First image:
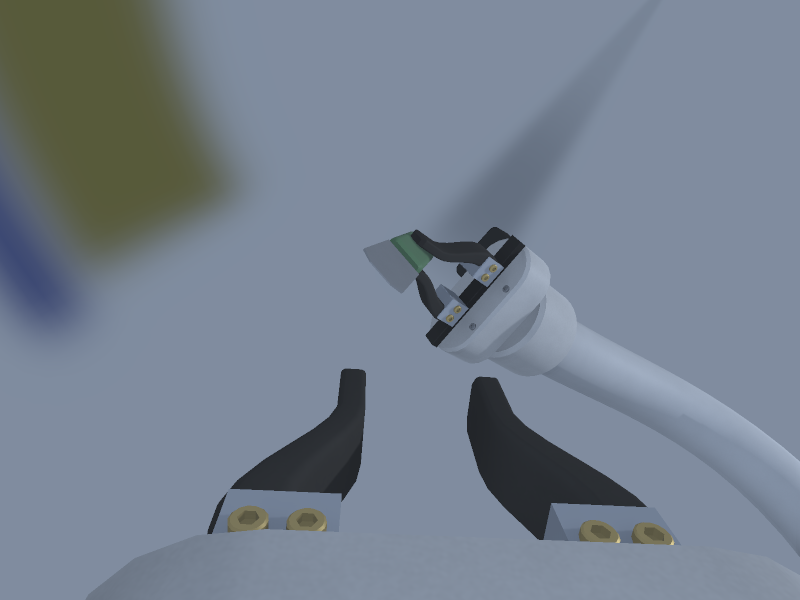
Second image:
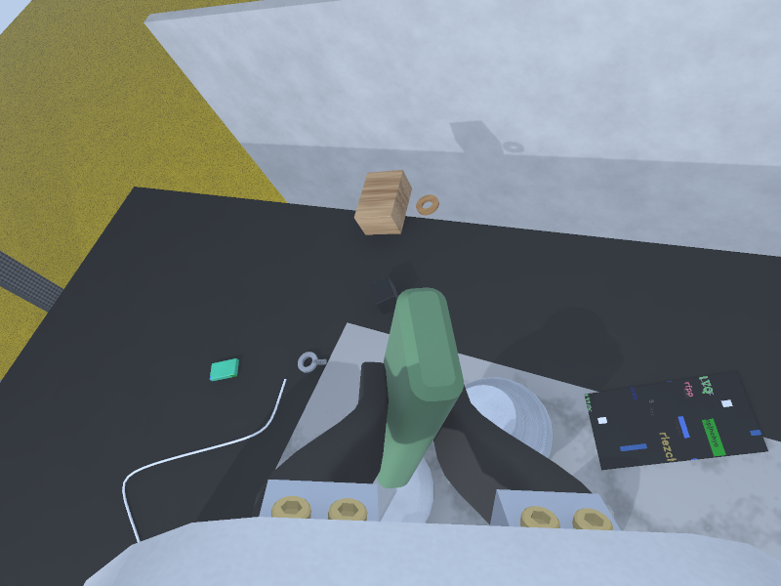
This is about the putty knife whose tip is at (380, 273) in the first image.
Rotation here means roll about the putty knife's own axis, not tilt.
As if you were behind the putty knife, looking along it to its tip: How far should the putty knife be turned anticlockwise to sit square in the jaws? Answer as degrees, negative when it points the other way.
-9

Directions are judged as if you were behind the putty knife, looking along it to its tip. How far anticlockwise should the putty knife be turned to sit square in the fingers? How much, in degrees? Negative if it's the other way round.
-9
